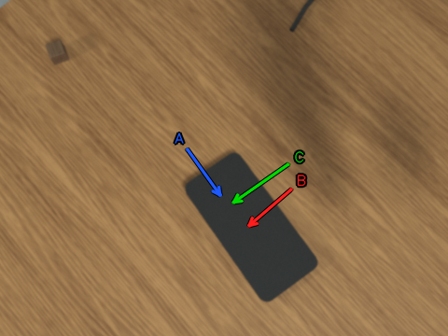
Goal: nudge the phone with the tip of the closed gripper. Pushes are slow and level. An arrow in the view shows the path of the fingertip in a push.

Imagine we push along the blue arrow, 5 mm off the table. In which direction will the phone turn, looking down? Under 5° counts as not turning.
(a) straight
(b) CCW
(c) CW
a
